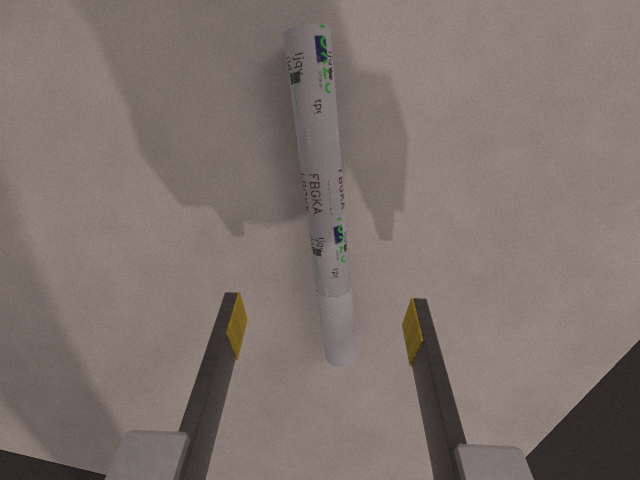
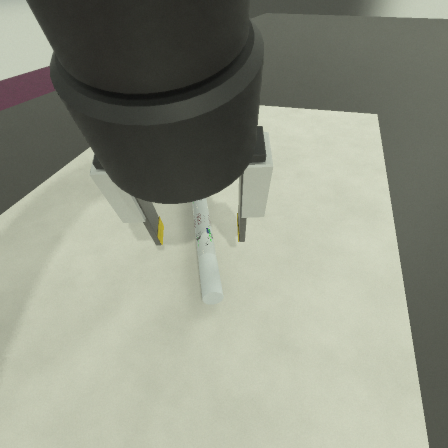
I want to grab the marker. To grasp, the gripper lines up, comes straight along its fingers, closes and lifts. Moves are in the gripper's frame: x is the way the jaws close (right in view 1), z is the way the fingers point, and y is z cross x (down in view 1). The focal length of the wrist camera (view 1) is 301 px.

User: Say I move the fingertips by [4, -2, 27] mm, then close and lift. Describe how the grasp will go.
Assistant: It's held firmly, and lifts cleanly.

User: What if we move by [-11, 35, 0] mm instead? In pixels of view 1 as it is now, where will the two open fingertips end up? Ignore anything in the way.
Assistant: [233, 350] and [367, 355]

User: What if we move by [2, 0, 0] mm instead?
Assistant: [250, 306] and [412, 311]

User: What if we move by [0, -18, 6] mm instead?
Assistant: [239, 261] and [413, 266]
